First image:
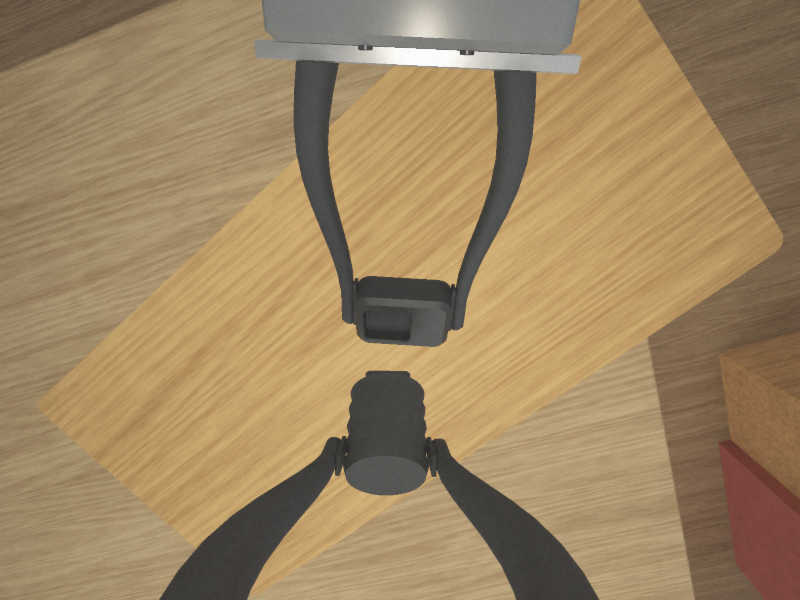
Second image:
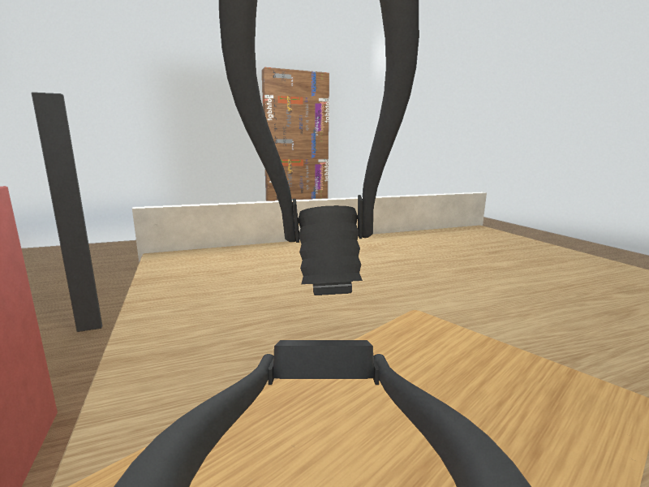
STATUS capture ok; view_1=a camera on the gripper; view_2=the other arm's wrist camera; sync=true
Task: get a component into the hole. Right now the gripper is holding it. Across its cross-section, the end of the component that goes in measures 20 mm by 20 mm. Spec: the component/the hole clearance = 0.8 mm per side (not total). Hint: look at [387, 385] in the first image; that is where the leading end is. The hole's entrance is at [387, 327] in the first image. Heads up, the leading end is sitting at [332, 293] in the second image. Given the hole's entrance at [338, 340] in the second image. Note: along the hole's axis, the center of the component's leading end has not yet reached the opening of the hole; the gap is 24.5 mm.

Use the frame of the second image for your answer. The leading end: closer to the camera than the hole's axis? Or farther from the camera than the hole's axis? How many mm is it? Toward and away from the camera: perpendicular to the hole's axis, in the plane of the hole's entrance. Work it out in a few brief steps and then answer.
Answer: The second image: leading end at [332, 293], hole at [338, 340]
The first image: leading end at [387, 385], hole at [387, 327]
Let g be the gap along the axis, d the offset away from the second image's camera, and s the offset to the right in the second image
s ≈ -2.7 mm
In the second image it looks 24.2 mm out along the axis: 1.0 g - 0.03 d = 24.2
In the first image it looks 26.1 mm out along the axis: 0.79 g + 0.62 d + 0.02 s = 26.1
Solving: g = 24.5 mm, d = 10.9 mm
Answer: 10.9 mm farther
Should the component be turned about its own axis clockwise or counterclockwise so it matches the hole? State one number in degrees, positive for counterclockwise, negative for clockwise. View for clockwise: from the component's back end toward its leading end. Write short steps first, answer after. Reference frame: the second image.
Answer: Across its leading end, its midline runs from [314, 294] to [350, 292]
Matched to the hole, that would run from [314, 294] to [350, 292]
So it's rolled about 0°
Answer: 0
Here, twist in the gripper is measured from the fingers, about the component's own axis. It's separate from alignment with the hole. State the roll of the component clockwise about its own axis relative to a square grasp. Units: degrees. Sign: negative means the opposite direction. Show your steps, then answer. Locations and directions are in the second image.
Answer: Across its leading end, its midline runs from [314, 294] to [350, 292]
Square in the fingers, that would run from [314, 294] to [350, 292]
So it's rolled about 0°
Answer: 0
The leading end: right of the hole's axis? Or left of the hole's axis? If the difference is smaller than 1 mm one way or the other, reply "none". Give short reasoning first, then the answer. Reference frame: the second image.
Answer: Leading end at [332, 293], hole at [338, 340]
Gap along the axis ≈ 24.5 mm
Pushed straight in, it lands at [332, 341]
Its miss has a component of 5.3 px left
Scale that way ≈ 2.01 px/mm
Offset = 5.3 / 2.01 = 2.6 mm
Answer: Left
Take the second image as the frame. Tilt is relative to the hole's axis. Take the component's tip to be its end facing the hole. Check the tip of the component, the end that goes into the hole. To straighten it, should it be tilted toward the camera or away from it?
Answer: Toward the camera
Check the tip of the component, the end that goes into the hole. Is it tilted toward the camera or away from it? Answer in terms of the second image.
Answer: Away from it
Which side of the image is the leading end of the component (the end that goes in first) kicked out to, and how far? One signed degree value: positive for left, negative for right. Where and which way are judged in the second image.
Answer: -3°
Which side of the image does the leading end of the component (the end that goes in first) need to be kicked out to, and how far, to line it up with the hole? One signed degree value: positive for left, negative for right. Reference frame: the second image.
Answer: 3°
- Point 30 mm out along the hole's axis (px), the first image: [381, 382]
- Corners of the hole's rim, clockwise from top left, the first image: [363, 311], [410, 314], [408, 342], [365, 339]
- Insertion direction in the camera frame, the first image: [0.06, -0.74, 0.67]
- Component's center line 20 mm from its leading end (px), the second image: [330, 256]
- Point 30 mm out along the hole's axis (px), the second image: [337, 279]
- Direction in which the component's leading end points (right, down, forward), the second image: [0.06, 0.99, -0.11]
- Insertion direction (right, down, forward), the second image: [0.00, 0.96, -0.29]
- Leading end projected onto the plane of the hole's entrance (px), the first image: [391, 341]
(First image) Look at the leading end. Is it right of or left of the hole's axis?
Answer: Right
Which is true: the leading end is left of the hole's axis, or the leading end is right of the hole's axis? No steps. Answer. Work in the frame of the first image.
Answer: Right
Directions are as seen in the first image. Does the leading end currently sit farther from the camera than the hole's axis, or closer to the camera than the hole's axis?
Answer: Farther
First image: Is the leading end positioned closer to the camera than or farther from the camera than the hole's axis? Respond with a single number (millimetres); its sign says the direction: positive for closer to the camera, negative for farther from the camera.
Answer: -11.0
